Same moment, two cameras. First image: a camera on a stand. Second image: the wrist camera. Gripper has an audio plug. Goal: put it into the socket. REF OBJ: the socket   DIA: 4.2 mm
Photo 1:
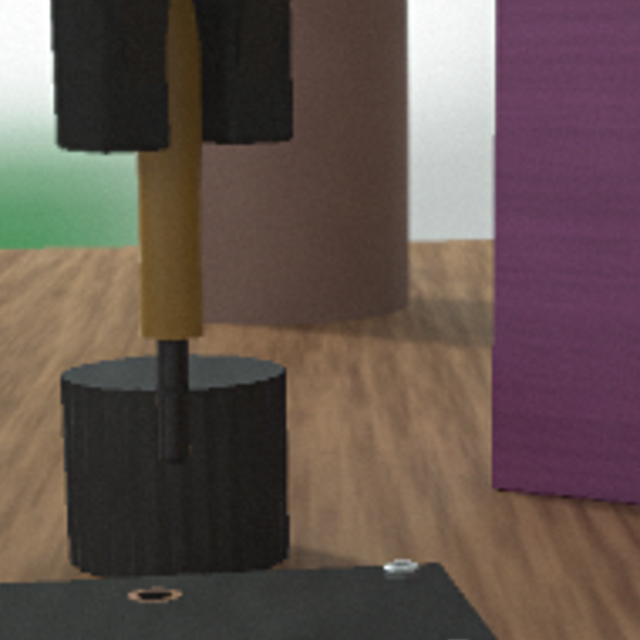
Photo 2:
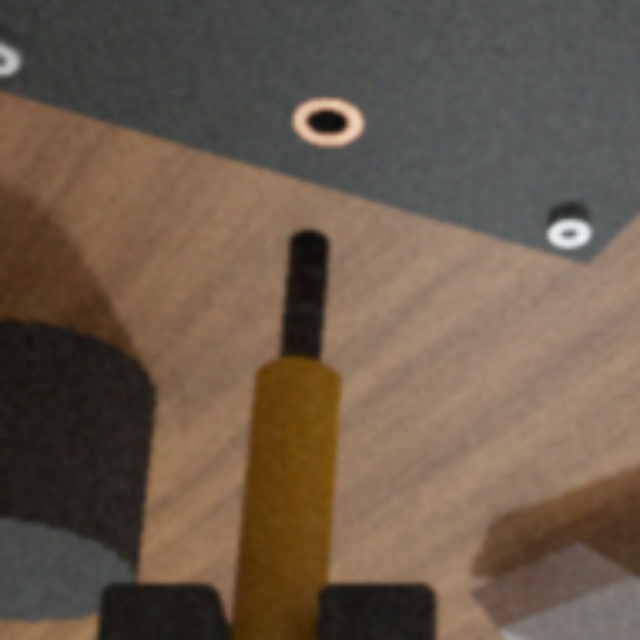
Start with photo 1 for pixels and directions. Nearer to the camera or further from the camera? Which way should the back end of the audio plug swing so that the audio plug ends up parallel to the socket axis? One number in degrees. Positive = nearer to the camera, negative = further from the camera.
0
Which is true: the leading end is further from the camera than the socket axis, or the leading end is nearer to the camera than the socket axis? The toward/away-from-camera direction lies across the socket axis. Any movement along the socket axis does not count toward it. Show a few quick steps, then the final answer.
Photo 1: leading end at (174, 461), socket at (154, 595)
Photo 2: leading end at (310, 237), socket at (328, 122)
Let g be the gap along the axis, d the offset away from photo 1's camera, and s the offset to the right in photo 1
s ≈ 2.8 mm
In photo 1 it looks 14.9 mm out along the axis: 0.97 g + 0.25 d = 14.9
In photo 2 it looks -1.0 mm across the axis (right is positive): -0.4 d - 0.92 s = -1.0
Solving: g = 16.4 mm, d = -3.9 mm
=> nearer
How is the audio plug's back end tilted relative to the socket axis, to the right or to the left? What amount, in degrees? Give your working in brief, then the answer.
Leading end at (174, 461)
30 mm back along its center line: (169, 186)
If it were straight, that would be at (164, 186)
The difference has a component of 5.6 px to the right
At about 9.27 px/mm, that's 5.6 / 9.27 = 0.6 mm
Its back end leans asin(0.6 / 30) = 1° that way, so its leading end points to the left
=> 1° right
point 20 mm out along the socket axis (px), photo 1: (147, 423)
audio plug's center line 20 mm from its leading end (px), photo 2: (293, 446)
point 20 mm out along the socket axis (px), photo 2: (318, 304)
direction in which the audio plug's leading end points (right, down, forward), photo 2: [0.03, -0.87, 0.49]
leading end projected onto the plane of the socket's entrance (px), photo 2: (318, 87)
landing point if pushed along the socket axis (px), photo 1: (179, 603)
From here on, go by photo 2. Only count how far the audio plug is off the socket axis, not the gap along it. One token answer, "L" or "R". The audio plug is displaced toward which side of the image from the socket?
L
